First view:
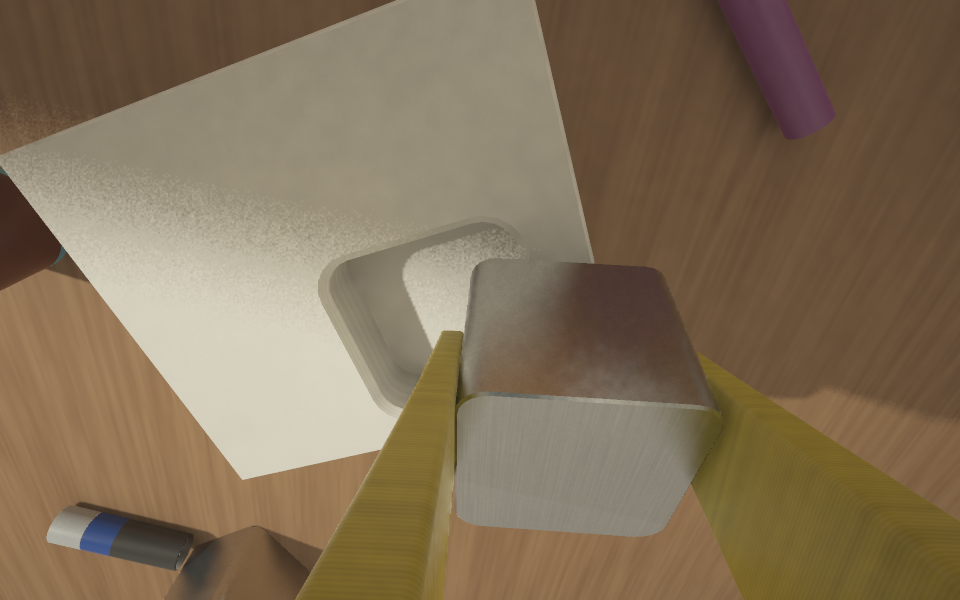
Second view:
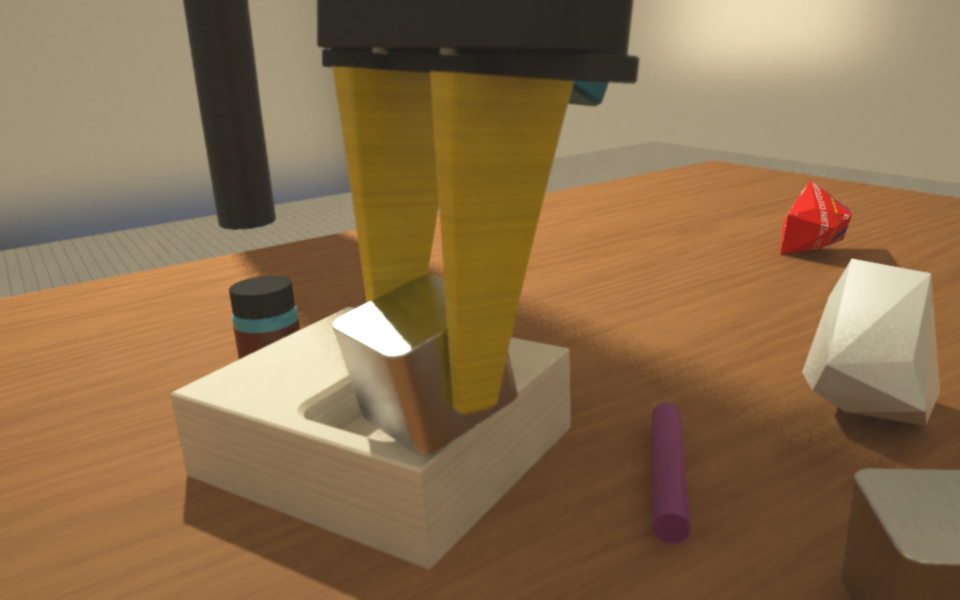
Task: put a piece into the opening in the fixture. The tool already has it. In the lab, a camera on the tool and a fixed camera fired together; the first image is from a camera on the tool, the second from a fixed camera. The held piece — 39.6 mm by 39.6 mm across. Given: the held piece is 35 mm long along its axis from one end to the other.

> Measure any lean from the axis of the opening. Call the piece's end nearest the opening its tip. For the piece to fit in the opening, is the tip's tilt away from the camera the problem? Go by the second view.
Yes
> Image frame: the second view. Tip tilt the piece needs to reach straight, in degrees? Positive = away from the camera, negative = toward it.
-5°
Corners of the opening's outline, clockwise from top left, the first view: [314, 273], [507, 215], [558, 382], [391, 420]
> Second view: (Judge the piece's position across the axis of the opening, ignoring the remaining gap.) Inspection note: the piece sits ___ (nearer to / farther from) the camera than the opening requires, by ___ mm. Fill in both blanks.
Nearer to, 20 mm
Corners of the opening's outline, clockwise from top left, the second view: [292, 411], [377, 361], [477, 384], [399, 442]
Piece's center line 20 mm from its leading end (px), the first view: [565, 406]
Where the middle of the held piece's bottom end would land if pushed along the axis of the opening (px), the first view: [555, 321]
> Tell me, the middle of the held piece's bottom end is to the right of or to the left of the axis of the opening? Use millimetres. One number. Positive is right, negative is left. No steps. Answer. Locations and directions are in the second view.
17
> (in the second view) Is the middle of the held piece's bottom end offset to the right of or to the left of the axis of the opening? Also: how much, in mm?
17 mm right
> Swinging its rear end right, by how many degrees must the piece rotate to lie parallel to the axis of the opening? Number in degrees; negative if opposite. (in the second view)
10
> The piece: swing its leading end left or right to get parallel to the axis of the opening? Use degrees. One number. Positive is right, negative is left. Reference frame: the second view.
-10
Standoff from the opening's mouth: 6 mm
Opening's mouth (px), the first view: [442, 330]
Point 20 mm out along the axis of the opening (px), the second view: [381, 344]
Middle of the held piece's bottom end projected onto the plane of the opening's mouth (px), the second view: [440, 420]
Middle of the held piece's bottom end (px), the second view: [439, 405]
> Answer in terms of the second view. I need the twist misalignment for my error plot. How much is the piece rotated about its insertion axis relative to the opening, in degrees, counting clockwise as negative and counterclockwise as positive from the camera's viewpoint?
-20°
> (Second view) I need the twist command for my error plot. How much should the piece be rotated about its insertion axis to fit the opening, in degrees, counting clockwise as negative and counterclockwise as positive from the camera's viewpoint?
20°
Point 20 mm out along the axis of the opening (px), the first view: [432, 383]
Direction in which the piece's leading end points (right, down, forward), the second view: [0.21, 0.88, 0.43]
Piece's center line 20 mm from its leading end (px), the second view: [424, 352]
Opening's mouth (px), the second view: [387, 397]
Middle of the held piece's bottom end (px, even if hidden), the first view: [557, 334]
